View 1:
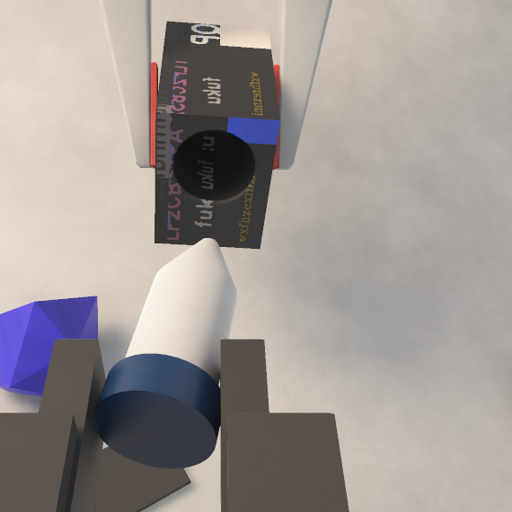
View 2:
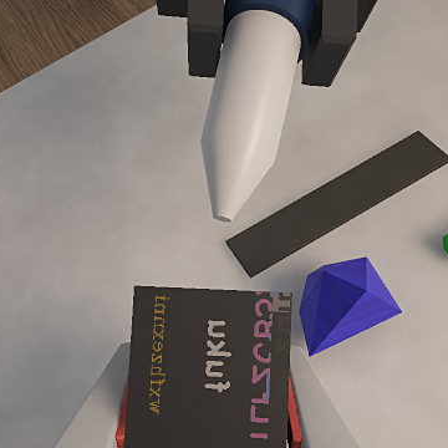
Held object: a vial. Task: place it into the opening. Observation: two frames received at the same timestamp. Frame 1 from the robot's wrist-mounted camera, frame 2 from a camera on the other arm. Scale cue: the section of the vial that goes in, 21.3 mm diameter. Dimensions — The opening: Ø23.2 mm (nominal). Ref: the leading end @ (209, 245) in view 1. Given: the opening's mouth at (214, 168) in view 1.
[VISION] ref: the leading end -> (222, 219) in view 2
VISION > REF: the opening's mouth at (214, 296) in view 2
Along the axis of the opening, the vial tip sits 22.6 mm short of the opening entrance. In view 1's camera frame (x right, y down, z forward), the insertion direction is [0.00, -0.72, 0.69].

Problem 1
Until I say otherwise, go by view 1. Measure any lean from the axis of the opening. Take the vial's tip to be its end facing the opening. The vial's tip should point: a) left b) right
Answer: a
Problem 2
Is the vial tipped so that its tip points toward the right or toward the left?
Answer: Its tip points toward the right.
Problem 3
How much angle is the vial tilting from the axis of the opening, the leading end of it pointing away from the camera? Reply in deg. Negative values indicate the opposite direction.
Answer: +2
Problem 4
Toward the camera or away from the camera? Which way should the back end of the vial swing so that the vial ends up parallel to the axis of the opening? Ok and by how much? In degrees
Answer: Away, 2°
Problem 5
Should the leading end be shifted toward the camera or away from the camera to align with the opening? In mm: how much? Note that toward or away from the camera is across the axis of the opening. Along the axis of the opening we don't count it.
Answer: Toward, 9.2 mm
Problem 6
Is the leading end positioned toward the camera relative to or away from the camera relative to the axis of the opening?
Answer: Away
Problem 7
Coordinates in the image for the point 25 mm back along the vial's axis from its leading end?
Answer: (190, 309)
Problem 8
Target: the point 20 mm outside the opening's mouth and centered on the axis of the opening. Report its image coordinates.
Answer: (214, 212)
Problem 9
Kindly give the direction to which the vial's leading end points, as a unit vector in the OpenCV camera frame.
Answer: [0.17, -0.68, 0.71]
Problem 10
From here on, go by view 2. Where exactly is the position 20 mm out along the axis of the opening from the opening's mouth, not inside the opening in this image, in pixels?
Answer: (218, 218)
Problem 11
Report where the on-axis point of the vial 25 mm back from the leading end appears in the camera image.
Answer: (242, 132)
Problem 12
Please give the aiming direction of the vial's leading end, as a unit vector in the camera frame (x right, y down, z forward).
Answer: [-0.22, 0.97, -0.04]
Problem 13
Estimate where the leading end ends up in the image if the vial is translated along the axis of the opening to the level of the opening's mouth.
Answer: (218, 300)
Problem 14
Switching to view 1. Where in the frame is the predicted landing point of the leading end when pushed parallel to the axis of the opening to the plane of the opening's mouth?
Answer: (209, 195)
